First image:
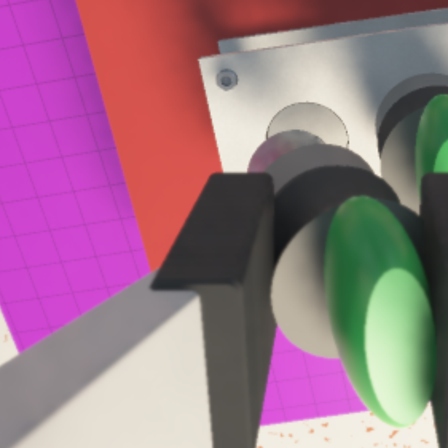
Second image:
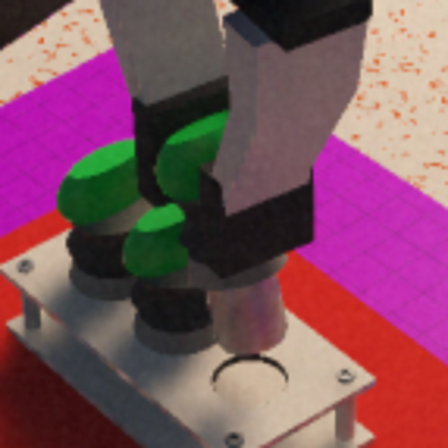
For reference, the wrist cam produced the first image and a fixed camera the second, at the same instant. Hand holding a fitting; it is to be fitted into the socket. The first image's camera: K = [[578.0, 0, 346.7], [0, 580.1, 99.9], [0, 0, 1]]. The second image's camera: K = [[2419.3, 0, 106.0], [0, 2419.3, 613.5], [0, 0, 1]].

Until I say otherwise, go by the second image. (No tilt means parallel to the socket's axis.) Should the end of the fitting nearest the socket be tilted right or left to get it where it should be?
left
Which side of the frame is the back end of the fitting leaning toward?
Left
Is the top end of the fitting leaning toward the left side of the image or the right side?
Left side
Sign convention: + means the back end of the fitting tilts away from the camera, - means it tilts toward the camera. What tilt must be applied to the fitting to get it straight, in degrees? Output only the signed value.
-16
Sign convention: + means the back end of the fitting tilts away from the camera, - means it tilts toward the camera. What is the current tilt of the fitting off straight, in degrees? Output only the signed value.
+16
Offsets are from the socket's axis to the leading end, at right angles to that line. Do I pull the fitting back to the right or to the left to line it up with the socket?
left
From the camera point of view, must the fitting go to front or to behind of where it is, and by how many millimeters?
To behind, 2.5 mm
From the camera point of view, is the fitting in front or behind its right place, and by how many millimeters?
In front, 2.5 mm
